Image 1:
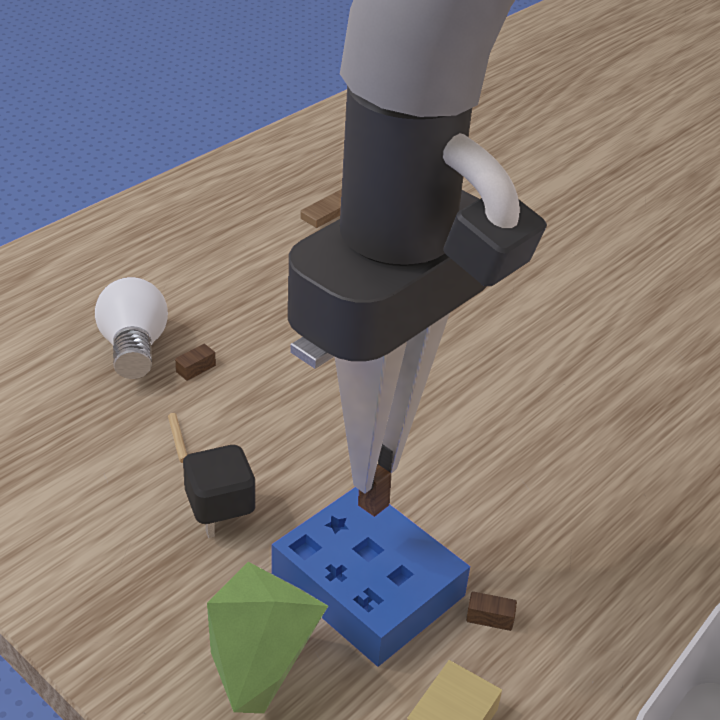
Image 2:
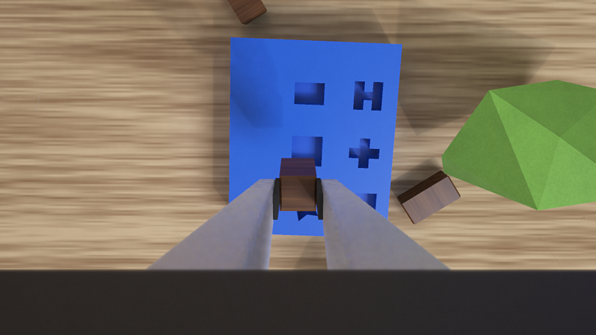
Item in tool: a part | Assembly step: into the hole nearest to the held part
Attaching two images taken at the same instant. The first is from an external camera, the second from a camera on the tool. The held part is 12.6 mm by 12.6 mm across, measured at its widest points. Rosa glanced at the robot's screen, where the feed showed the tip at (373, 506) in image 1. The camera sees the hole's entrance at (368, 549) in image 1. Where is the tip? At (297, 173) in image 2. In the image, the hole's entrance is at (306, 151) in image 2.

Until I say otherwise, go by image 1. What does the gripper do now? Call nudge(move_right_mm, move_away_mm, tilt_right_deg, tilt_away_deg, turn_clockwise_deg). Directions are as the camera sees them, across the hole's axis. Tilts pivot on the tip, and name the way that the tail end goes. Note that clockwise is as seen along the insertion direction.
nudge(-0.9, -4.5, 1, -1, 2)
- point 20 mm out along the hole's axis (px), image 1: (370, 526)
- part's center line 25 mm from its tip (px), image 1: (375, 474)
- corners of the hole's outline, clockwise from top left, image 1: (351, 548), (368, 536), (384, 550), (368, 562)
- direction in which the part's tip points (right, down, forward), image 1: [-0.03, 0.77, 0.63]
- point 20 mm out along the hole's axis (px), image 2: (307, 161)
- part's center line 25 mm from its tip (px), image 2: (298, 192)
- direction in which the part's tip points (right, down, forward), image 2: [-0.01, -0.26, 0.97]
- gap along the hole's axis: 31.5 mm
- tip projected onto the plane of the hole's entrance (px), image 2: (297, 155)
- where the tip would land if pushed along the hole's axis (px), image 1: (370, 543)
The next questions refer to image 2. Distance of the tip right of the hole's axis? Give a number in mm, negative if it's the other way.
-4.1
